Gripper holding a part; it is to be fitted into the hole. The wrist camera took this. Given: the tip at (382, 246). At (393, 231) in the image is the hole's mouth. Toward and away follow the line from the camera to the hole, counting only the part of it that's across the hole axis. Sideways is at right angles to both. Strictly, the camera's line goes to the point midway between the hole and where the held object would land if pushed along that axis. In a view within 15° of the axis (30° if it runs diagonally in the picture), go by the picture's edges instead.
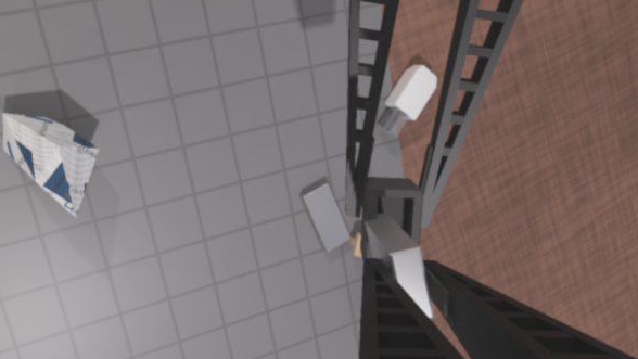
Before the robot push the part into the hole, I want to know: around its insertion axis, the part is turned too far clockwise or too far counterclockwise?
Too far counterclockwise
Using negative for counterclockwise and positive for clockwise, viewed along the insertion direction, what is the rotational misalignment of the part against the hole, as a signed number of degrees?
-15°
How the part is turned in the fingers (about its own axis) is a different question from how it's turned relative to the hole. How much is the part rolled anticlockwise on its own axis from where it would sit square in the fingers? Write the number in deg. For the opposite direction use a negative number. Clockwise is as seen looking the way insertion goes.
15
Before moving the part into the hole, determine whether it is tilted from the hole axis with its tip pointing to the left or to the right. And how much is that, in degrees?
left, 4°
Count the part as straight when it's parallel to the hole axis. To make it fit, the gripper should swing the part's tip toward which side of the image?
Right
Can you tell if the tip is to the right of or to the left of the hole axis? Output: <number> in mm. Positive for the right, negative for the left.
-5
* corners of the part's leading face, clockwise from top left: (367, 222), (387, 217), (398, 270), (378, 274)
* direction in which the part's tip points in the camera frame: [-0.01, -0.14, 0.99]
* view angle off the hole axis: 15°
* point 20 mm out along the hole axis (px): (402, 247)
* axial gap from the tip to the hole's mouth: 11 mm
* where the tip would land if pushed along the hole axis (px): (379, 237)
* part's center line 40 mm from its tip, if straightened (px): (400, 289)
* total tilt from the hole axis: 4°
